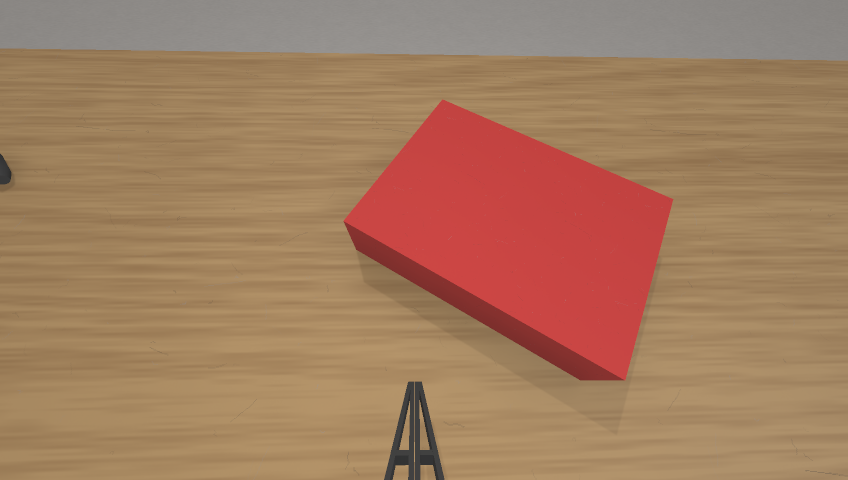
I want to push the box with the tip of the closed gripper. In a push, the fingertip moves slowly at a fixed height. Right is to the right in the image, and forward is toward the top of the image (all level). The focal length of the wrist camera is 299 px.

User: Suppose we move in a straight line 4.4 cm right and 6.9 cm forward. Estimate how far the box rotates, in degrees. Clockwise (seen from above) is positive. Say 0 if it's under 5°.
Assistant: 0

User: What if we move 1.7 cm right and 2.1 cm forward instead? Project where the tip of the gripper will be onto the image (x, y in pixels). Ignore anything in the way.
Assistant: [454, 329]

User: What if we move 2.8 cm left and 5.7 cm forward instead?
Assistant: [355, 250]

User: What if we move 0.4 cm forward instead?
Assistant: [415, 373]

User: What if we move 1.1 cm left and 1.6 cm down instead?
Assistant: [388, 385]

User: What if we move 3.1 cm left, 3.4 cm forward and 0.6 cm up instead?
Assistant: [343, 294]

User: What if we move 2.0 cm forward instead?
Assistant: [415, 332]
